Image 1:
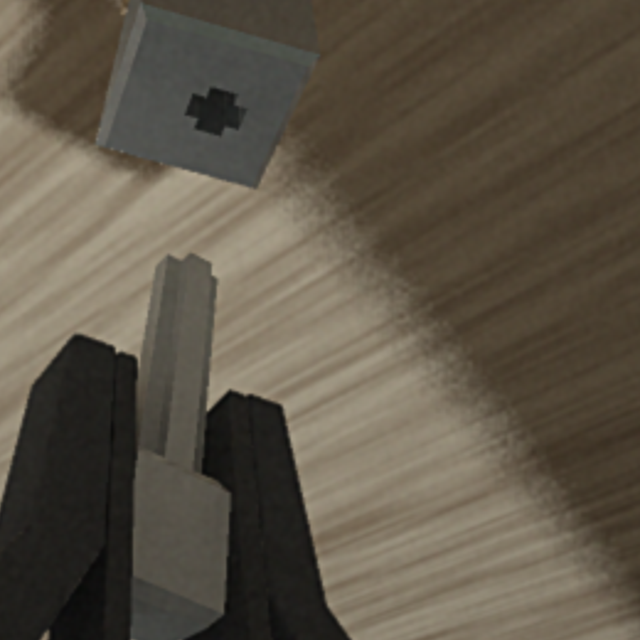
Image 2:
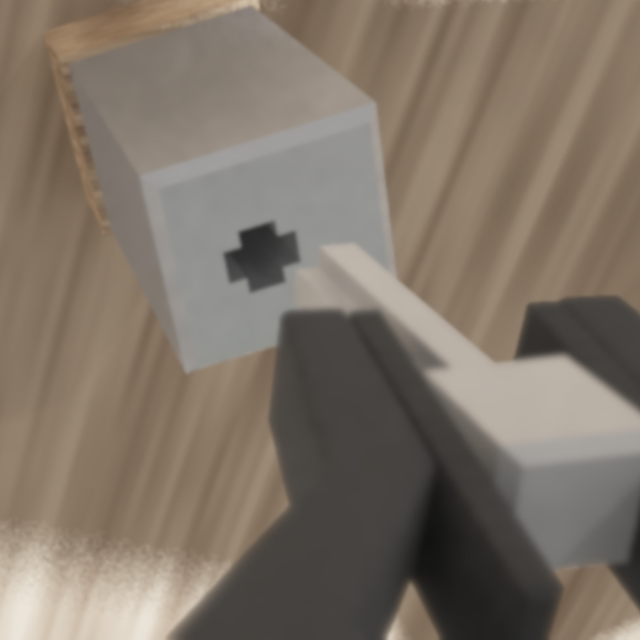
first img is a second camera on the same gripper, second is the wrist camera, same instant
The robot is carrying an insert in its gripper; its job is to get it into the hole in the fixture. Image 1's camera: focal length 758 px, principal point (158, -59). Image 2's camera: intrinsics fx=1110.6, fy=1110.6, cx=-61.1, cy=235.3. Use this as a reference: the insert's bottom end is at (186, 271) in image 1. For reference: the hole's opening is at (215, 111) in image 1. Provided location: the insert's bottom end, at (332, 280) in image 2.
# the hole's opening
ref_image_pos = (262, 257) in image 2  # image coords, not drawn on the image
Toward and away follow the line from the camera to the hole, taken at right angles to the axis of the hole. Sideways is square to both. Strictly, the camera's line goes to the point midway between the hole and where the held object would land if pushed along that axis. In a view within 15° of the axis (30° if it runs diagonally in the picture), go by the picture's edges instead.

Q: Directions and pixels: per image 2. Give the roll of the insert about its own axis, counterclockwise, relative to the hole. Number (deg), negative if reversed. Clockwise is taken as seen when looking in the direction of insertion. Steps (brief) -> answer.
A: Across its tip, its midline runs from (294, 284) to (371, 276)
Matched to the hole, that would run from (294, 293) to (370, 268)
So it's rolled about 14° clockwise
Answer: -14
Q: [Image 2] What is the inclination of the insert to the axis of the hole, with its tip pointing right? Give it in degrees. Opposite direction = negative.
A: -4
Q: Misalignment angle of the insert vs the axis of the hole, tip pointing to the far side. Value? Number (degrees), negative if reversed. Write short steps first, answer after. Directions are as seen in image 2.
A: If it were straight, the insert would be seen about 38° from end-on
It's seen about 35° from end-on
Its rear end leans 38 - 35 = 3° to the near side, so its tip points to the far side
Answer: 3
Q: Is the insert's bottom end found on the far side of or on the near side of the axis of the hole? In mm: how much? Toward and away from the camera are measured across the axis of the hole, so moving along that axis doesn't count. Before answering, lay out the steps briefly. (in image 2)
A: Image 2: tip at (332, 280), hole at (262, 257)
Image 1: tip at (186, 271), hole at (215, 111)
Let g be the gap along the axis, d the offset away from image 2's camera, and s the offset to the right in image 2
s ≈ 4.0 mm
In image 2 it looks 5.3 mm out along the axis: 0.58 g + 0.82 d - 0.02 s = 5.3
In image 1 it looks 19.8 mm out along the axis: 0.64 g - 0.76 d + 0.09 s = 19.8
Solving: g = 20.7 mm, d = -8.1 mm
Answer: 8.1 mm to the near side
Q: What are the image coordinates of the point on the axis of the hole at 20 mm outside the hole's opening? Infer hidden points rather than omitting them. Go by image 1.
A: (212, 219)
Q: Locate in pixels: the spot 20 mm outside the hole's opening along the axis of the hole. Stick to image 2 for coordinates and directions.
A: (335, 355)
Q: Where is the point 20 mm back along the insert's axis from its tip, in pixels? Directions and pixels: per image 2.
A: (448, 392)
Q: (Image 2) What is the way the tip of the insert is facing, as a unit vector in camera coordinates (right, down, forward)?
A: [-0.11, -0.38, 0.92]
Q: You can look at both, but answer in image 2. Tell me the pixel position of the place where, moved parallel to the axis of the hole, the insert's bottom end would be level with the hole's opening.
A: (253, 186)
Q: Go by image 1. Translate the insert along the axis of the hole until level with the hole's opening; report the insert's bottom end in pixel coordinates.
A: (194, 155)
